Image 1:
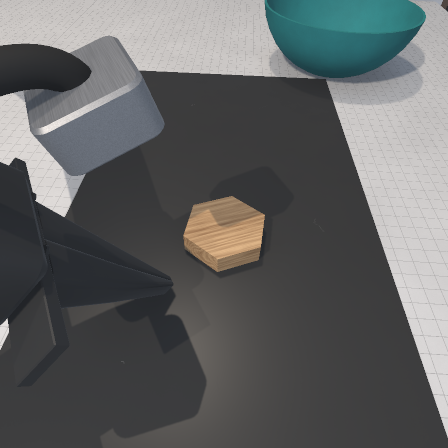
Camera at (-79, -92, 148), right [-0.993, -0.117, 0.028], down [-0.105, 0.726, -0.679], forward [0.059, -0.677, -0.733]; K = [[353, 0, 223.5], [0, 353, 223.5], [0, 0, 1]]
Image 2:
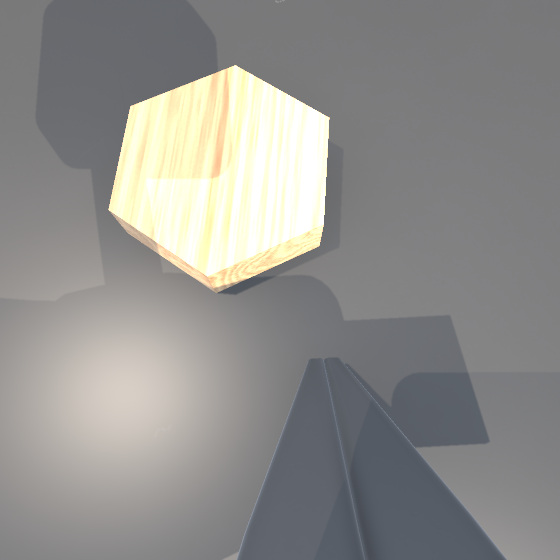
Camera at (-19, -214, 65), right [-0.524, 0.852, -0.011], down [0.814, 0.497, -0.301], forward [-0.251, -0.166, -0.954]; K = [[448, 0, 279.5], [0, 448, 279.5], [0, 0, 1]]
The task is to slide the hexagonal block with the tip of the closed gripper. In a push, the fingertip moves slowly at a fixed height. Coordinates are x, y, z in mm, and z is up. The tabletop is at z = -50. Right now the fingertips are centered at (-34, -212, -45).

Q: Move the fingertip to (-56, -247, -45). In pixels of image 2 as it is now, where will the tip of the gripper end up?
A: (251, 230)

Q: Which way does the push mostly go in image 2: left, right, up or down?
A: up

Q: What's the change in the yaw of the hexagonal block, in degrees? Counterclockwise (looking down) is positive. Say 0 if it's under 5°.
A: 0

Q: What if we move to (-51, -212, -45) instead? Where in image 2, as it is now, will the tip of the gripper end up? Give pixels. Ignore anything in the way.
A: (357, 313)

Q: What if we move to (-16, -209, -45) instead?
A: (295, 445)

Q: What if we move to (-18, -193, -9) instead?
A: (399, 503)
